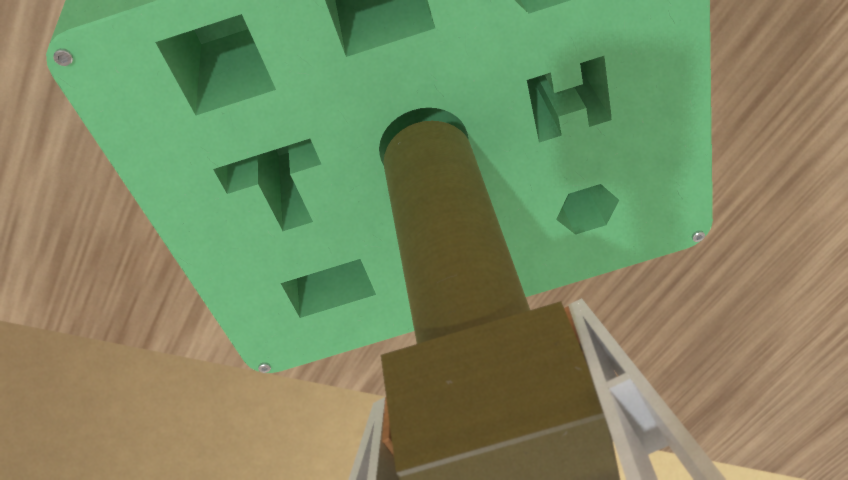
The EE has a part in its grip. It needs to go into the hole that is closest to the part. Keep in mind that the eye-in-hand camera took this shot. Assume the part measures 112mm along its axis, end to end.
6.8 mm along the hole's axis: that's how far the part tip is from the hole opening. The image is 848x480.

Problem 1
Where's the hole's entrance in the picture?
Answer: (424, 146)

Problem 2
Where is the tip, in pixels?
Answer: (428, 160)

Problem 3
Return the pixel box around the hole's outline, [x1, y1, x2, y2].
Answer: [379, 107, 468, 182]

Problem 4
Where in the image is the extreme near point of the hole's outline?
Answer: (413, 109)

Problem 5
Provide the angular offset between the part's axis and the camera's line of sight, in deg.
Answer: 32°

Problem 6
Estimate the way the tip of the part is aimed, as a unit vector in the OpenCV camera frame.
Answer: [-0.14, -0.60, 0.79]

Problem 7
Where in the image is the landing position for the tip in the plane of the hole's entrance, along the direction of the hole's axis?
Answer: (424, 146)

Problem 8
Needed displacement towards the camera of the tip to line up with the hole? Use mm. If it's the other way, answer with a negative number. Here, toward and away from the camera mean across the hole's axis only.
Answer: 0

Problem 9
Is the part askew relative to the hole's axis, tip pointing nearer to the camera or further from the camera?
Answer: Further

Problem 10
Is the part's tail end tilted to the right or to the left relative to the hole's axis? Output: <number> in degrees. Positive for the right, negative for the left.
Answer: 0

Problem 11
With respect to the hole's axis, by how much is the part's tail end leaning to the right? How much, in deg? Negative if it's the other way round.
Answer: 0

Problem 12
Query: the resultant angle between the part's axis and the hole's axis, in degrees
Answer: 5°
